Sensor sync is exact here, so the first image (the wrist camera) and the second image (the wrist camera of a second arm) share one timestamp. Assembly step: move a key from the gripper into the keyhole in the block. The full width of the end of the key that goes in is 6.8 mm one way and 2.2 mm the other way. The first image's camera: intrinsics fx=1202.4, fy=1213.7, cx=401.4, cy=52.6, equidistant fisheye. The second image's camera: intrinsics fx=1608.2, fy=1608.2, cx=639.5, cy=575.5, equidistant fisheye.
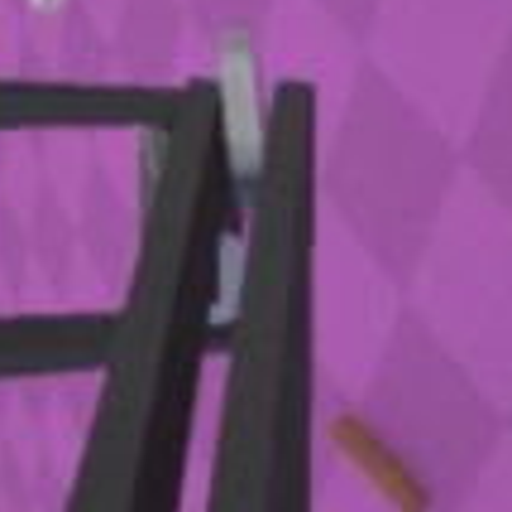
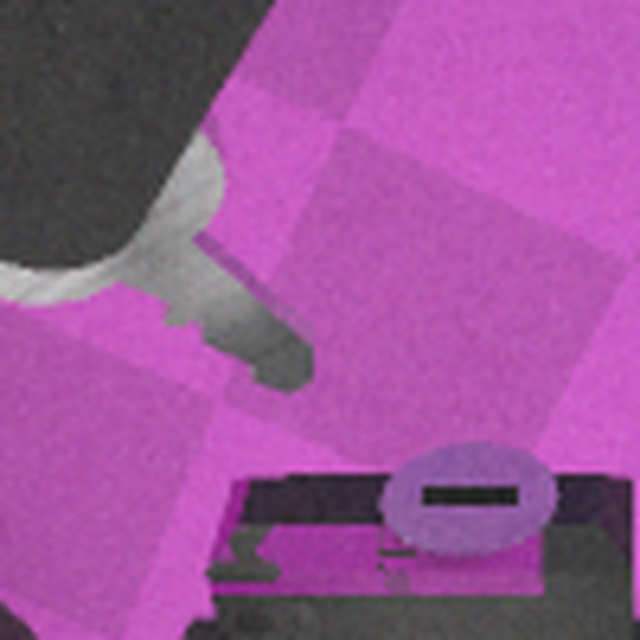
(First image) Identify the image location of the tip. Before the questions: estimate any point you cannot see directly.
(276, 192)
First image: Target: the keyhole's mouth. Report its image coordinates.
(210, 279)
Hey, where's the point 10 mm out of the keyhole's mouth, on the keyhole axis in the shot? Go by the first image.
(228, 301)
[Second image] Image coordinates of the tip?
(299, 377)
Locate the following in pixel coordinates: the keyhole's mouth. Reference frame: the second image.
(469, 496)
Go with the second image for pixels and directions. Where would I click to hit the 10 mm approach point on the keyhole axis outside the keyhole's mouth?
(460, 382)
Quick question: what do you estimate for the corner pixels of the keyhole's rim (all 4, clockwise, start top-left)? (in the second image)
(423, 486), (519, 486), (517, 507), (419, 507)
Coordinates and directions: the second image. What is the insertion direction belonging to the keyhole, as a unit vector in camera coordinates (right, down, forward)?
[0.00, 0.75, 0.67]
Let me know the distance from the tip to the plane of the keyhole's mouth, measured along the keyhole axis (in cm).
0.57 cm
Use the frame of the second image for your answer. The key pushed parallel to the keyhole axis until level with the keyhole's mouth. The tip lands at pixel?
(309, 438)
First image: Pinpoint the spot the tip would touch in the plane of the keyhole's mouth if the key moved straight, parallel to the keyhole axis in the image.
(264, 183)
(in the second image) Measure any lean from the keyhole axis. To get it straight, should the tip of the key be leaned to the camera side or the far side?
Lean it 17° to the camera side.
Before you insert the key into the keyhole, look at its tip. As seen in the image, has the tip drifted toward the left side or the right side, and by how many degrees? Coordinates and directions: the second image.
The right side, 29 degrees
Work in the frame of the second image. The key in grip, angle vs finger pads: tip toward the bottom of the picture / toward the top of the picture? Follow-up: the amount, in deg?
0°
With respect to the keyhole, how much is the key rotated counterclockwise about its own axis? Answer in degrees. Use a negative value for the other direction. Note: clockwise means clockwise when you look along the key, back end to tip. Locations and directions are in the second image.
7
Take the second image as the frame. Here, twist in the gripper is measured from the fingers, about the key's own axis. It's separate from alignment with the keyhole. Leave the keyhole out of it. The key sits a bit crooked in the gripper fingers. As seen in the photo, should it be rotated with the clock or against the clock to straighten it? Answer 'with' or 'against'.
with
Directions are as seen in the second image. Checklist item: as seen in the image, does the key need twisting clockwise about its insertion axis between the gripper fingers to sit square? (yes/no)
Yes
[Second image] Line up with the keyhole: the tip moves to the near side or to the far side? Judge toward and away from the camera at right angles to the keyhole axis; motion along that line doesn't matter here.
Near side
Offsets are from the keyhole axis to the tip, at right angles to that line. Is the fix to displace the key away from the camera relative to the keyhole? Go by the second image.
No
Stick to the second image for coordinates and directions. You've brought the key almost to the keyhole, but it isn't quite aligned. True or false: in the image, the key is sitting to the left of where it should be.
True
